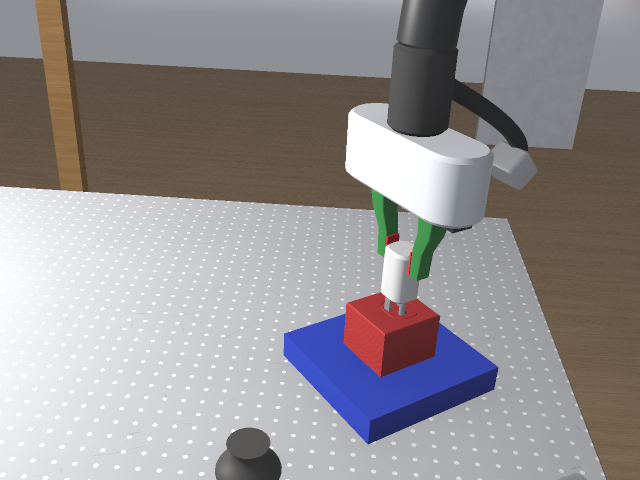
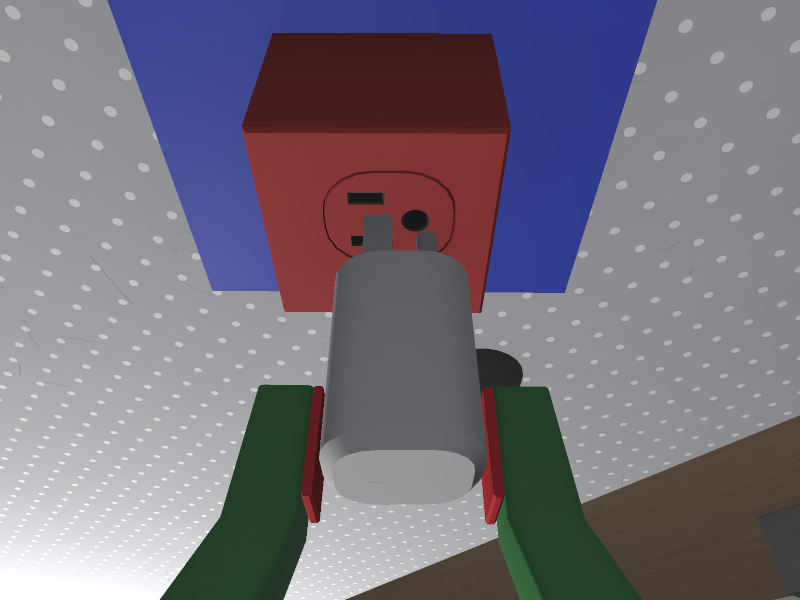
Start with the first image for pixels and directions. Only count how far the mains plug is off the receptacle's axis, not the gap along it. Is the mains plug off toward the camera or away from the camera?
toward the camera
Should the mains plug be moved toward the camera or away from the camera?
away from the camera
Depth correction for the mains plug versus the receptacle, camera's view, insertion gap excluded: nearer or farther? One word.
farther
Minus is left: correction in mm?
2 mm
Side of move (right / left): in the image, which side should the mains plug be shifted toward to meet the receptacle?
Right
